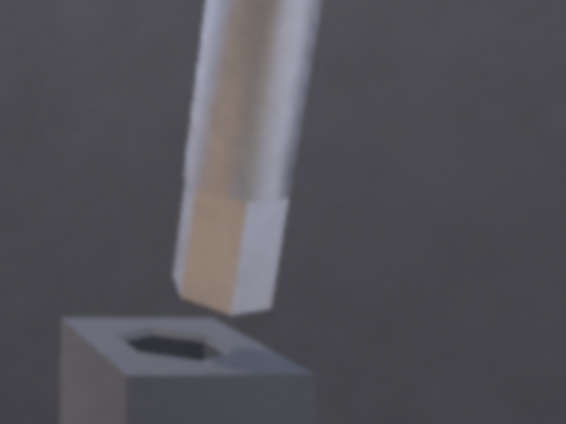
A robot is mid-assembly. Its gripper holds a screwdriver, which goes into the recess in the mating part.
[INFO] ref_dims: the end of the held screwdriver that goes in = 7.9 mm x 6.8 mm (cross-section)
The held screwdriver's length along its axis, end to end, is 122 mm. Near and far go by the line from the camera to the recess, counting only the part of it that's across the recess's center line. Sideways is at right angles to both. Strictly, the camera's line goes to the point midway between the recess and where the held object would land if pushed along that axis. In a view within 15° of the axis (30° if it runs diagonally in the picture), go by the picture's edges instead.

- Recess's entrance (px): (174, 343)
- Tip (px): (219, 296)
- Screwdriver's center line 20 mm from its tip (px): (253, 61)
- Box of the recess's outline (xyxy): [125, 329, 225, 357]
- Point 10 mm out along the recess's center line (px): (175, 227)
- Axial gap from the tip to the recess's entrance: 4.9 mm
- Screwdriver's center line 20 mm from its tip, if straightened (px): (220, 56)
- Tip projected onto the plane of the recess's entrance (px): (219, 355)

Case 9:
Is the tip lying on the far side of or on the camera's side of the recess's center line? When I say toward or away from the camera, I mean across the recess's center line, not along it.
Camera's side

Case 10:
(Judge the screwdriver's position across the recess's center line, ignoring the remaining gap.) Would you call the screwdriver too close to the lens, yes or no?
Yes

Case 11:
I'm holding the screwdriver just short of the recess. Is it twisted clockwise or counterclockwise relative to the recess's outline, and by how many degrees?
Clockwise, 15 degrees.

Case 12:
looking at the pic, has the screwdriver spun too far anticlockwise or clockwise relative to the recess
clockwise

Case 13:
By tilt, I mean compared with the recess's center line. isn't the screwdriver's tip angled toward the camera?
no

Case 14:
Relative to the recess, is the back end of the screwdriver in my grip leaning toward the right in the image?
Yes
